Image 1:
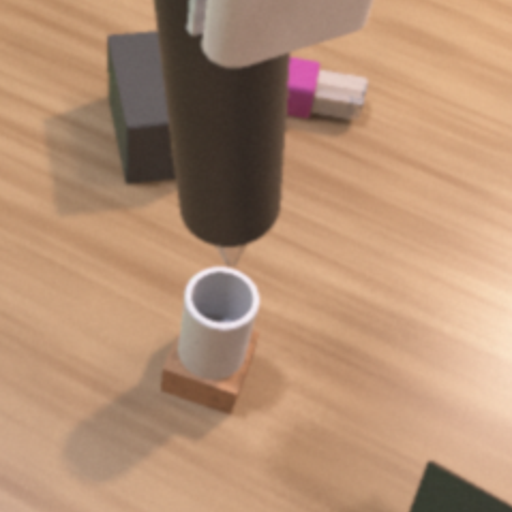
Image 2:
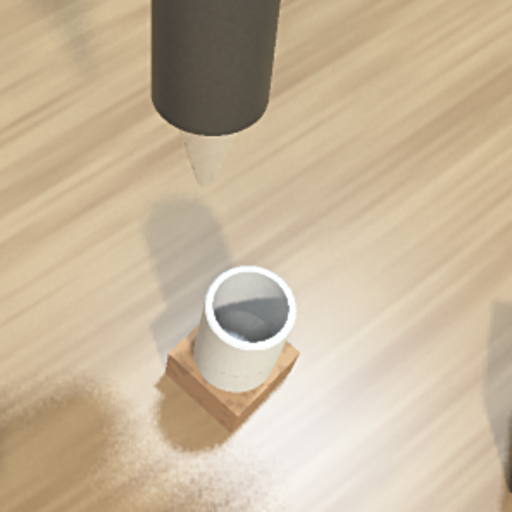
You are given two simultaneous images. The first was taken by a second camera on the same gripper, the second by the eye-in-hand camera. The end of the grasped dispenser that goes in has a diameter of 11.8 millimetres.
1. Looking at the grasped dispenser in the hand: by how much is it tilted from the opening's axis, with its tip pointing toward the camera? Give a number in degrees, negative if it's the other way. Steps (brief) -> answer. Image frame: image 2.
If it were straight, the grasped dispenser would be seen about 31° from end-on
It's seen about 40° from end-on
Its top leans 40 - 31 = 9° away from the camera, so its tip points toward the camera
Final answer: +9
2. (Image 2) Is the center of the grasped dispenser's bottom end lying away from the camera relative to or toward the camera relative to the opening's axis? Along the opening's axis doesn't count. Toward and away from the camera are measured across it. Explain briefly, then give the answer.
Image 2: tip at (204, 181), opening at (251, 306)
Image 1: tip at (231, 261), opening at (222, 296)
Let g be the gap along the axis, d the offset away from image 2's camera, and s the offset to the right in image 2
s ≈ -12.9 mm
In image 2 it looks 16.2 mm out along the axis: 0.42 g + 0.9 d + 0.08 s = 16.2
In image 1 it looks 6.8 mm out along the axis: 0.57 g - 0.28 d + 0.77 s = 6.8
Solving: g = 31.5 mm, d = 4.4 mm
Final answer: Away
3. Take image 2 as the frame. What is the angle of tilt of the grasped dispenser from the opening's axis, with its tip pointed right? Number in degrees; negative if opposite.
+5
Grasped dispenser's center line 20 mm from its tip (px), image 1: (229, 202)
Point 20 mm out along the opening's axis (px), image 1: (232, 243)
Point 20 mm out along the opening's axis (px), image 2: (267, 257)
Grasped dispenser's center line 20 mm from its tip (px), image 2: (210, 90)
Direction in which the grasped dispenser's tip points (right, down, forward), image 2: [0.01, 0.63, 0.78]
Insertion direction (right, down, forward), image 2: [-0.03, 0.49, 0.87]
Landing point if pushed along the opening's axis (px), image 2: (188, 269)
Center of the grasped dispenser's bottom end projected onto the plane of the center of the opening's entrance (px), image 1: (214, 347)
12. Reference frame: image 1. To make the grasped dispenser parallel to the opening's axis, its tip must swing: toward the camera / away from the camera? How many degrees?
8° toward
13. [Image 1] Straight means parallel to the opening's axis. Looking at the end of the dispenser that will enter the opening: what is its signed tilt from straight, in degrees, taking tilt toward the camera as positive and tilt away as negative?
-8°
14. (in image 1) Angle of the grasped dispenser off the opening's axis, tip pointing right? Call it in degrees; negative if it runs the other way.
+6
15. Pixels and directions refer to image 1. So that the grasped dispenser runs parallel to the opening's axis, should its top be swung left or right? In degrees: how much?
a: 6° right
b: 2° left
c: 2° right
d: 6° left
a
